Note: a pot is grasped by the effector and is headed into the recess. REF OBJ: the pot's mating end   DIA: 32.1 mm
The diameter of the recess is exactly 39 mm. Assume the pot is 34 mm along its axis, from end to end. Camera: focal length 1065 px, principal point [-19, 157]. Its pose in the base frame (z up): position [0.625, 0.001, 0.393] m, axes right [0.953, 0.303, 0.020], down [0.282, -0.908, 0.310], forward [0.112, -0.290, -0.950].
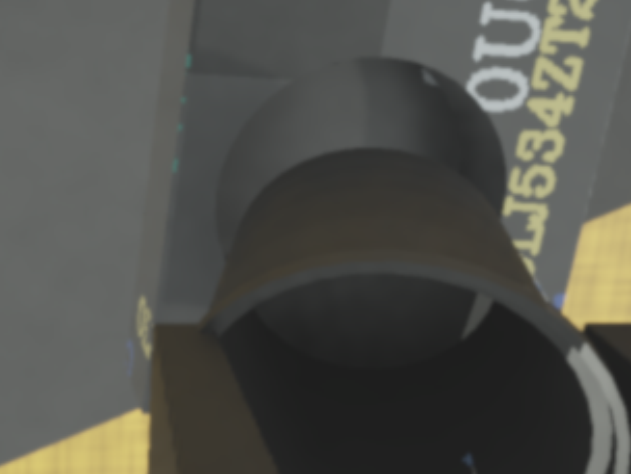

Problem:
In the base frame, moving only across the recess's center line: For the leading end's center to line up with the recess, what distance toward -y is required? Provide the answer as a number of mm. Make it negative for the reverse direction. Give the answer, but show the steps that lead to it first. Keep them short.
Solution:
Move to the right ≈ 3.1 mm, along [0.95, 0.30, 0.00]
Move toward the bottom of the picture ≈ -4.3 mm, along [0.30, -0.95, 0.03]
y: 3.1 × 0.3 + -4.3 × -0.95 = 5.0 mm
Answer: -5.0
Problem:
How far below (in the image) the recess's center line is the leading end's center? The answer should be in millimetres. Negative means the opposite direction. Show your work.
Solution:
Leading end at [366, 264], recess at [360, 201]
Gap along the axis ≈ 11.5 mm
Pushed straight in, it lands at [334, 231]
Its miss has a component of 30.5 px toward the bottom of the picture
Scale that way ≈ 7.1 px/mm
Offset = 30.5 / 7.1 = 4.3 mm
Answer: 4.3
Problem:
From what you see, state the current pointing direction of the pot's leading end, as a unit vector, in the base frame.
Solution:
[0.23, 0.23, -0.95]
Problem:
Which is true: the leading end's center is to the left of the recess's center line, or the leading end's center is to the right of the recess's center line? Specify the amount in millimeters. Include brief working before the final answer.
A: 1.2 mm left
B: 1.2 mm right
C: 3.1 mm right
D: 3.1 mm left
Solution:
Leading end at [366, 264], recess at [360, 201]
Gap along the axis ≈ 11.5 mm
Pushed straight in, it lands at [334, 231]
Its miss has a component of 23.2 px to the left
Scale that way ≈ 7.43 px/mm
Offset = 23.2 / 7.43 = 3.1 mm
Answer: D
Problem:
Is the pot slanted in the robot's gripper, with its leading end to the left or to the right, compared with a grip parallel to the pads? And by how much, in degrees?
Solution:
right, 15°
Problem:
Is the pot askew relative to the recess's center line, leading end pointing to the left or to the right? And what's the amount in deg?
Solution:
right, 17°
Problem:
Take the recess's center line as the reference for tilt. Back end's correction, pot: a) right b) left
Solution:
a
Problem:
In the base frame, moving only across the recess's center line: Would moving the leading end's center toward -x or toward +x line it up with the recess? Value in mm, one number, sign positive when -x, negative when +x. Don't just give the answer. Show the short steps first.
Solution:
Move to the right ≈ 3.1 mm, along [0.95, 0.30, 0.00]
Move toward the bottom of the picture ≈ -4.3 mm, along [0.30, -0.95, 0.03]
x: 3.1 × 0.95 + -4.3 × 0.3 = 1.7 mm
Answer: -1.7
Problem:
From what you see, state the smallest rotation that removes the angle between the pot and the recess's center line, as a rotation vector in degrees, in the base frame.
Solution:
[-15, 13, 0]
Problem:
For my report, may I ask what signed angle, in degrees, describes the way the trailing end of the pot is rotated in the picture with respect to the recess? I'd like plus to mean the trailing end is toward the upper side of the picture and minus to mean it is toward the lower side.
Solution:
-10°
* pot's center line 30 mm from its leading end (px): [379, 422]
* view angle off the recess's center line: 28°
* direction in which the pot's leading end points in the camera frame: [0.27, -0.44, 0.86]
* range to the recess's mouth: 15.1 cm
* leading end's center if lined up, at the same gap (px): [394, 231]
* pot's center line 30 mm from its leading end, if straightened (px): [479, 382]
